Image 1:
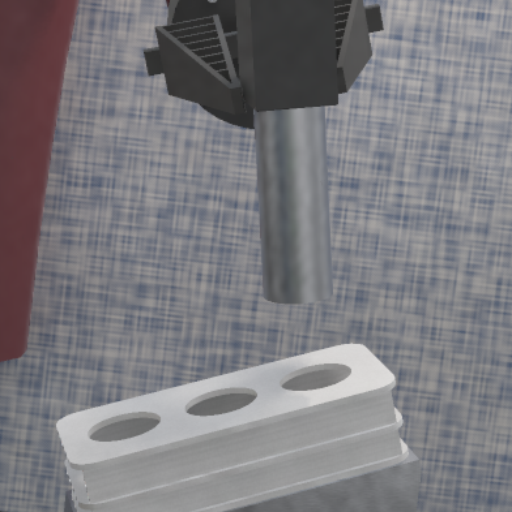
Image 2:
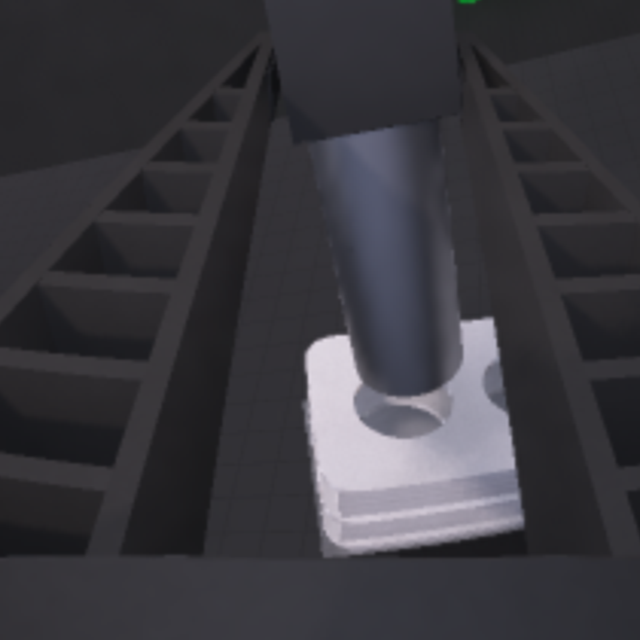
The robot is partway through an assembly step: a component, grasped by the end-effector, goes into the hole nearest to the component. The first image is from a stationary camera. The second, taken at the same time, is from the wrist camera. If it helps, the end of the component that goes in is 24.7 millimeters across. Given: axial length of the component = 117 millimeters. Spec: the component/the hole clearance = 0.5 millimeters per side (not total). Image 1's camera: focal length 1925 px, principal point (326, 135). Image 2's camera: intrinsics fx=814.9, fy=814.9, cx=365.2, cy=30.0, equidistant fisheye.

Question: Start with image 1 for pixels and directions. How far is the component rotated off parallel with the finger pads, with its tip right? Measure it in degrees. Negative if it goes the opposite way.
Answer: -8

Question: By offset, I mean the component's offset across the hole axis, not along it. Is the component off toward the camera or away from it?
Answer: away

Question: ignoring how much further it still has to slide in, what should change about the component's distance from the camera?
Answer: make it closer
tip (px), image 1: (298, 294)
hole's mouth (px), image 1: (315, 376)
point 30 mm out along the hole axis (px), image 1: (300, 296)
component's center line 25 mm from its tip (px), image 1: (294, 225)
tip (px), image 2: (408, 356)
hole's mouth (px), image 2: (403, 401)
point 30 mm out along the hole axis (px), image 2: (406, 318)
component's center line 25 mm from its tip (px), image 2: (396, 276)
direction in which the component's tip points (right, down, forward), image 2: [0.14, 0.91, 0.39]
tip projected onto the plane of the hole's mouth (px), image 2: (405, 431)
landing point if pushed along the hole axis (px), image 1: (312, 367)
